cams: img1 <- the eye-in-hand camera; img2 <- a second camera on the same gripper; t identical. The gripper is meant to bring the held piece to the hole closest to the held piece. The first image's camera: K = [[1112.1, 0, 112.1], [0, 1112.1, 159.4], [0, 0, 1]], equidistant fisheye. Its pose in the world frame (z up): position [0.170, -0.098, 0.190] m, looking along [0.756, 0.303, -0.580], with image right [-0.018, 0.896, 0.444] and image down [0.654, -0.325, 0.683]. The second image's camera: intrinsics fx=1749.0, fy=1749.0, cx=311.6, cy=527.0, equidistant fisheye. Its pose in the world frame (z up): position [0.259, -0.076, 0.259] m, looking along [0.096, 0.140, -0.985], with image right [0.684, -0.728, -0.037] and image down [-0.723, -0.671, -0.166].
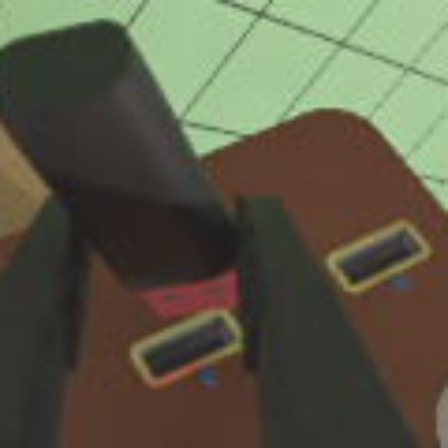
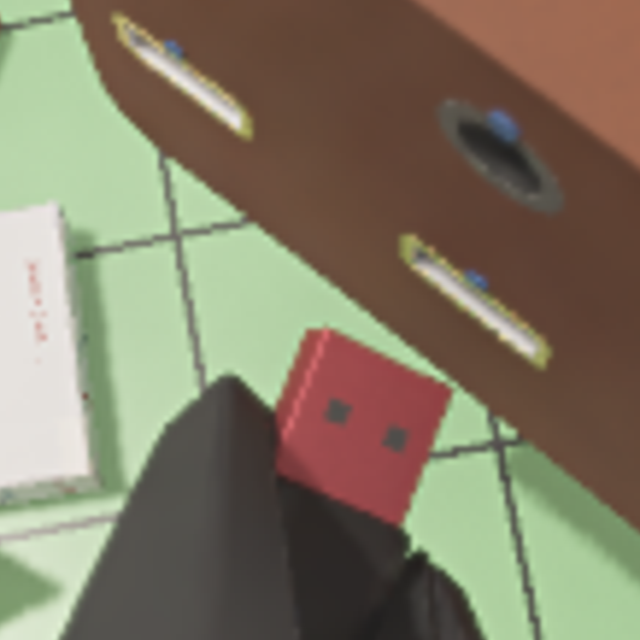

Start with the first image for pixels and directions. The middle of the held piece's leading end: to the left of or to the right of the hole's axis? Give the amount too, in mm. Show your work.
Tip at (204, 296), hole at (188, 346)
Gap along the axis ≈ 7.9 mm
Pushed straight in, it lands at (202, 329)
Its miss has a component of 12.8 px to the right
Scale that way ≈ 7.65 px/mm
Offset = 12.8 / 7.65 = 1.7 mm
So: right, 1.7 mm
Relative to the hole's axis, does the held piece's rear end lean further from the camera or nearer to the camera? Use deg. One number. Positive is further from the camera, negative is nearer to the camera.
-7
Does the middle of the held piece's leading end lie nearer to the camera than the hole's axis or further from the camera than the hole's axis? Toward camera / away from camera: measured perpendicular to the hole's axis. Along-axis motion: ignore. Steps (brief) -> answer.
The first image: tip at (204, 296), hole at (188, 346)
The second image: tip at (381, 357), hole at (474, 300)
Let g be the gap along the axis, d the offset away from the first image's camera, and s the offset to the right in the first image
s ≈ 1.7 mm
In the first image it looks 6.3 mm out along the axis: 0.5 g + 0.87 d - 0.01 s = 6.3
In the second image it looks 8.1 mm out along the axis: 0.97 g + 0.24 d - 0.1 s = 8.1
Solving: g = 7.8 mm, d = 2.8 mm
So: further
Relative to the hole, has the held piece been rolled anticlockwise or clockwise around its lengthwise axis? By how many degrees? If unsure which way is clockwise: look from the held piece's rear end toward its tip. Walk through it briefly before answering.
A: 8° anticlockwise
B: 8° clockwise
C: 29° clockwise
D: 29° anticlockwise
Across its tip, its midline runs from (159, 303) to (250, 289)
Matched to the hole, that would run from (164, 323) to (244, 270)
So it's rolled about 29° clockwise
So: C
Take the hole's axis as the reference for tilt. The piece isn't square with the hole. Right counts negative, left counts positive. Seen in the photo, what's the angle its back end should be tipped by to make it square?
-18°
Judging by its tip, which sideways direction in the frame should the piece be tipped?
Left
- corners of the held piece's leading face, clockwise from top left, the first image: (158, 287), (250, 273), (251, 306), (159, 319)
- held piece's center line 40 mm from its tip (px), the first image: (90, 120)
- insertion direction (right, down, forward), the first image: [0.03, 0.64, 0.77]
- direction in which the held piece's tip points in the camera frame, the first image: [0.34, 0.52, 0.78]
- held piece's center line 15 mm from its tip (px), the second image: (311, 536)
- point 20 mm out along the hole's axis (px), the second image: (308, 494)
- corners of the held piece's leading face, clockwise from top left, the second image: (304, 327), (327, 325), (457, 388), (431, 388)
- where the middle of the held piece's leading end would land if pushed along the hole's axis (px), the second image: (445, 283)
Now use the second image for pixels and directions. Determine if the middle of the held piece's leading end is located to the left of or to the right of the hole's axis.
left
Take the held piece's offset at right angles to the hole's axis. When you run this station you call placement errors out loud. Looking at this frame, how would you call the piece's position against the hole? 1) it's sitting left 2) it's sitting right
1
